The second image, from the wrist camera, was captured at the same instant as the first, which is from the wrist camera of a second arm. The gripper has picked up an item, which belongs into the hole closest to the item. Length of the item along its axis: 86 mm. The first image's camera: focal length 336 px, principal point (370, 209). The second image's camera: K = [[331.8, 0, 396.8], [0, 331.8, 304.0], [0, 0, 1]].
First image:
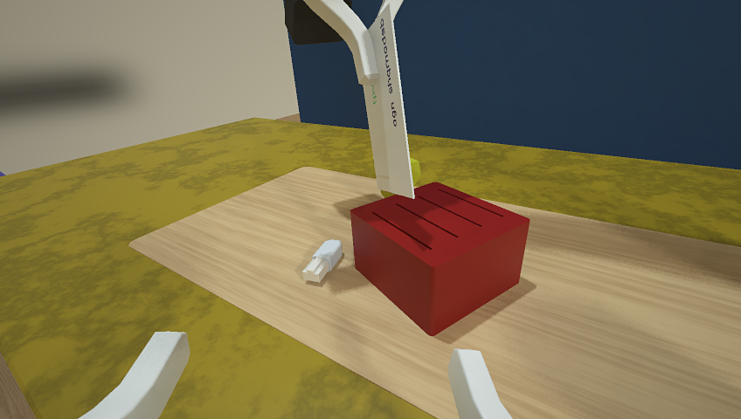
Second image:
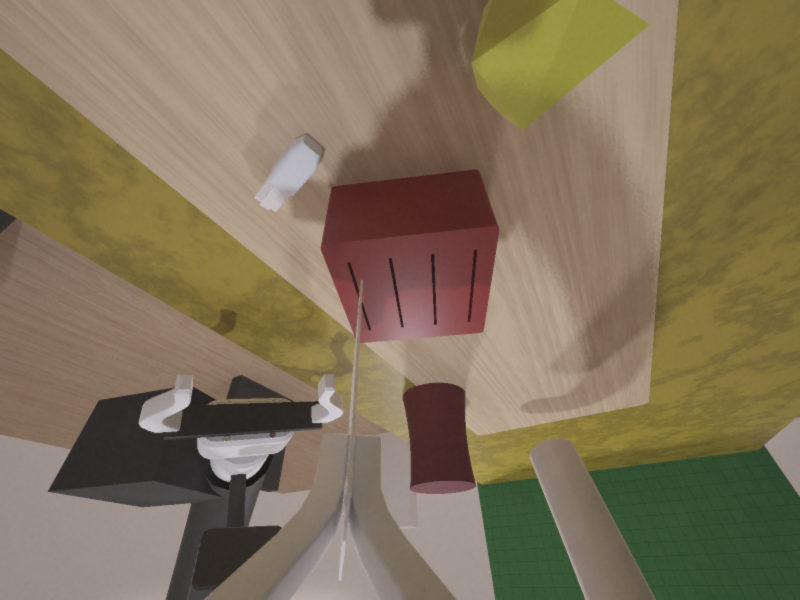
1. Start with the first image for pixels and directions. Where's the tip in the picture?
(393, 193)
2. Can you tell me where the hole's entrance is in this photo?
(398, 228)
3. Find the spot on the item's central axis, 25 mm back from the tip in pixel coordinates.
(387, 147)
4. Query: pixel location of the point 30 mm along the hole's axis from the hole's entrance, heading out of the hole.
(397, 179)
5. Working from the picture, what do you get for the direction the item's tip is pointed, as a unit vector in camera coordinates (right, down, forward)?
[0.14, 0.97, 0.19]
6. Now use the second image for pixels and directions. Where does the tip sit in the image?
(357, 329)
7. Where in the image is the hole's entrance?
(360, 300)
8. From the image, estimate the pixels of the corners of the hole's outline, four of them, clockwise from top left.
(347, 263), (350, 263), (371, 329), (368, 329)
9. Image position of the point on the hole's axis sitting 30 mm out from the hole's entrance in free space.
(357, 351)
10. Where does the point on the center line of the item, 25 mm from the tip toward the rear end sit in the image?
(354, 368)
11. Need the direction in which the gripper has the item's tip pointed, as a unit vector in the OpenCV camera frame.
[-0.06, -0.58, 0.82]
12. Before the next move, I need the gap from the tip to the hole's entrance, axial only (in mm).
20.7
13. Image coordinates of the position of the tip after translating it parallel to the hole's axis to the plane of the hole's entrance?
(359, 295)
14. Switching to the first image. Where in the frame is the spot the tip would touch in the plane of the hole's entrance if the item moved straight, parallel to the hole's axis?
(394, 225)
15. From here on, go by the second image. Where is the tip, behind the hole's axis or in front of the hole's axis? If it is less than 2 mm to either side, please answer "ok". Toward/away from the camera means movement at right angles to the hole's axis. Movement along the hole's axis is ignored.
in front
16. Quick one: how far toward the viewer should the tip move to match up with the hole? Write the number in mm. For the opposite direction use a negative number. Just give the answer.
-3.8
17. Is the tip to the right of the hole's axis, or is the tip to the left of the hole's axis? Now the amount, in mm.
0.8 mm left
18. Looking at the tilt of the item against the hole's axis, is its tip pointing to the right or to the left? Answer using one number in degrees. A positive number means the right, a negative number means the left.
0
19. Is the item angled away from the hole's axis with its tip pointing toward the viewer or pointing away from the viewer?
away
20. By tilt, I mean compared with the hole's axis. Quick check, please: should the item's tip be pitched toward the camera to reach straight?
Yes
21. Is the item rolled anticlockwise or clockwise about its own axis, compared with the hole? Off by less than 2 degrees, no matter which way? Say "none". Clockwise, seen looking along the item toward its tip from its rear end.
clockwise
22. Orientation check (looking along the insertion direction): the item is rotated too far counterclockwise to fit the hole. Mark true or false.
False
